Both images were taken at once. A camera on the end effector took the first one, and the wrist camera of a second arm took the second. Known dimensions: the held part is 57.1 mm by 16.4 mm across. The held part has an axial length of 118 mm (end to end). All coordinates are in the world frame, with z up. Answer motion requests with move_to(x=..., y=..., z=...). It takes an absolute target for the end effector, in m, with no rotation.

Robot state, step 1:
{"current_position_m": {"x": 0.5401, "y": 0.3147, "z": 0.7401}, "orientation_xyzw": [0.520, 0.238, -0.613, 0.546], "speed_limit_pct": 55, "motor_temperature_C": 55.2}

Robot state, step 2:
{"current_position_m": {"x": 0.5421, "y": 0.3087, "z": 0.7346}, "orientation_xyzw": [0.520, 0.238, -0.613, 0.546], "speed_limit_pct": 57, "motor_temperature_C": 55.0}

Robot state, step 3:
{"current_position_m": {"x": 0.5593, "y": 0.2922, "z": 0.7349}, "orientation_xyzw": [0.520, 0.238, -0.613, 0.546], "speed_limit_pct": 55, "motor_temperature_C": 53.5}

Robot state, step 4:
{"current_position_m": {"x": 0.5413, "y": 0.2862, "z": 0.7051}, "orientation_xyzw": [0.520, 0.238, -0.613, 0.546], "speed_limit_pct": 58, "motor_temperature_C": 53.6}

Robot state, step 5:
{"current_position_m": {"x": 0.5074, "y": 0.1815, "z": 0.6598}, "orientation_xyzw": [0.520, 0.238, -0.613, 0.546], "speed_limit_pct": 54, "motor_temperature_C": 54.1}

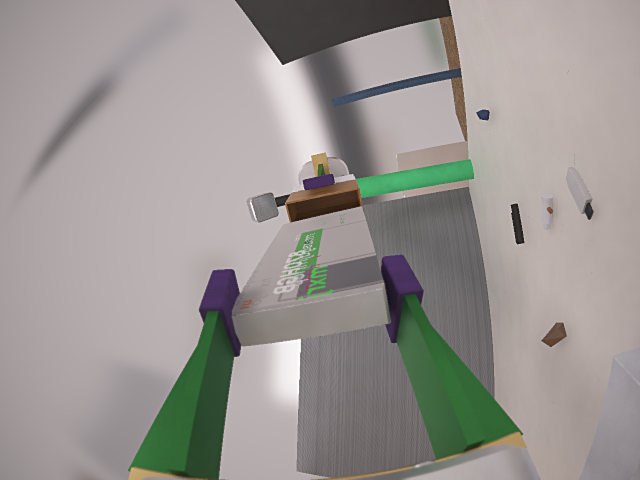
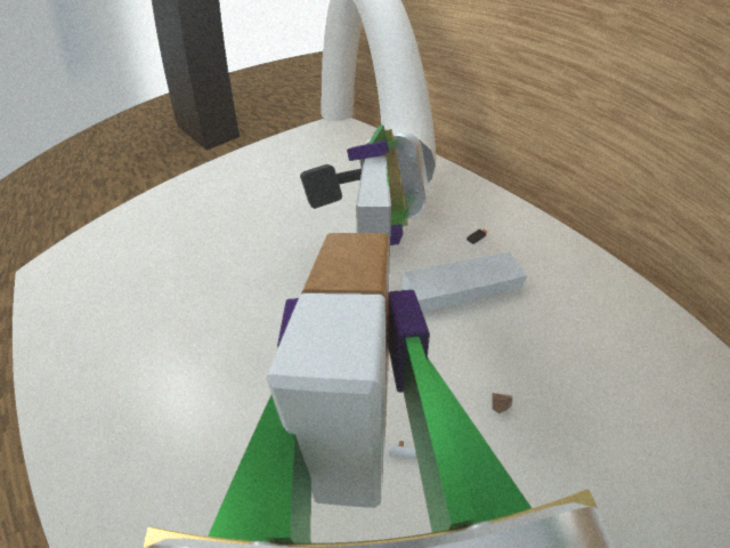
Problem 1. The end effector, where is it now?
{"x": 0.5074, "y": 0.1815, "z": 0.6598}
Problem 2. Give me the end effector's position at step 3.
{"x": 0.5593, "y": 0.2922, "z": 0.7349}
